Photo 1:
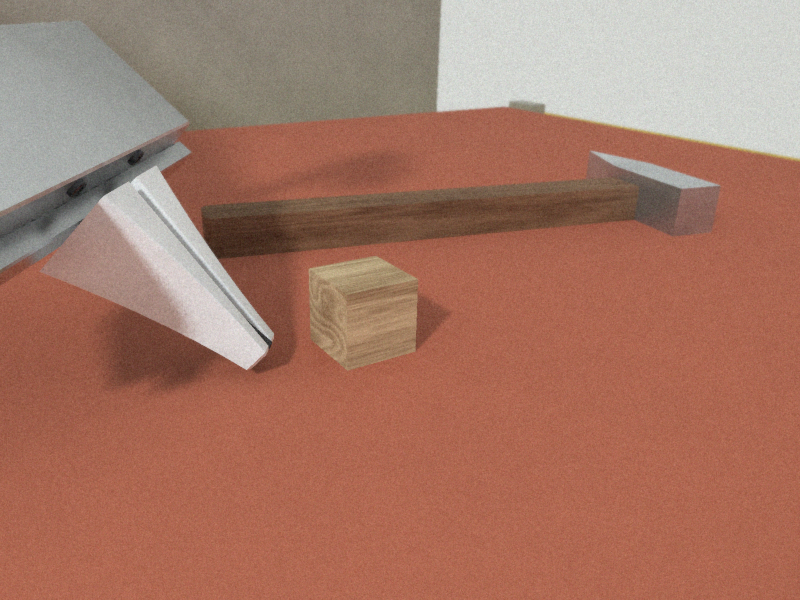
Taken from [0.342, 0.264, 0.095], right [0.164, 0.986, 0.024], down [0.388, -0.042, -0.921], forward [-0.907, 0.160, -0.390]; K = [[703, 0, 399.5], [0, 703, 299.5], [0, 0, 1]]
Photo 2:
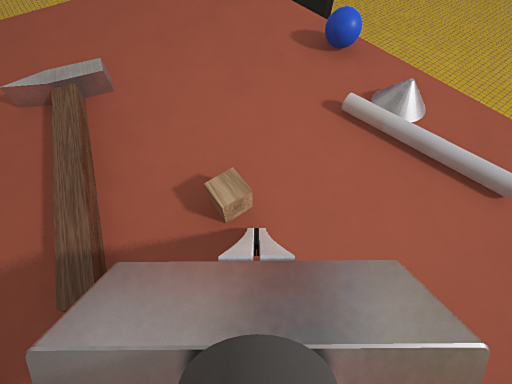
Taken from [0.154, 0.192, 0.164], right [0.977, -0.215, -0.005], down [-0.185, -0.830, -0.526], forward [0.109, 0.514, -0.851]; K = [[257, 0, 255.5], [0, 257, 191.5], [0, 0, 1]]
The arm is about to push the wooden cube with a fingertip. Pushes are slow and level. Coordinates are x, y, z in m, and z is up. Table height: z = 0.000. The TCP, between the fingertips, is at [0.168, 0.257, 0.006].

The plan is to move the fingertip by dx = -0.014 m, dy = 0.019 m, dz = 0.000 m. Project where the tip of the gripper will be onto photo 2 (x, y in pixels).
[231, 212]

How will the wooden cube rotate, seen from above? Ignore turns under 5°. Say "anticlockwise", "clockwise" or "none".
clockwise
